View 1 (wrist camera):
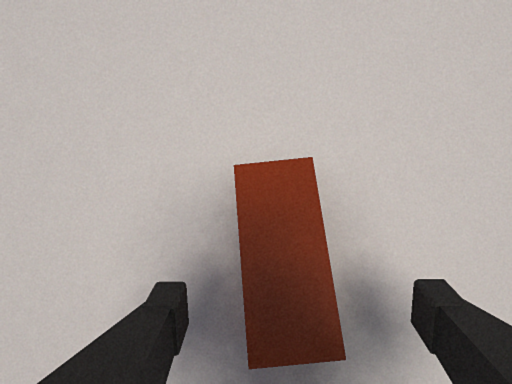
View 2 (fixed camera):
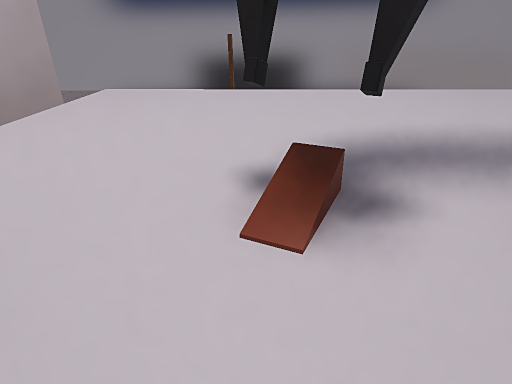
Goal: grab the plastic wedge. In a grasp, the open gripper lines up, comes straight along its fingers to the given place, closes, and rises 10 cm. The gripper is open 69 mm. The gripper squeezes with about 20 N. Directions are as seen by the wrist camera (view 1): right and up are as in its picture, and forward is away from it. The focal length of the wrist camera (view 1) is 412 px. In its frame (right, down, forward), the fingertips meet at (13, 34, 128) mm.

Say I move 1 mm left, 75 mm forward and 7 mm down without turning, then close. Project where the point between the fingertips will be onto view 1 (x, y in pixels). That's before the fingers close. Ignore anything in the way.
(281, 275)

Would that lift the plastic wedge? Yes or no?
Yes
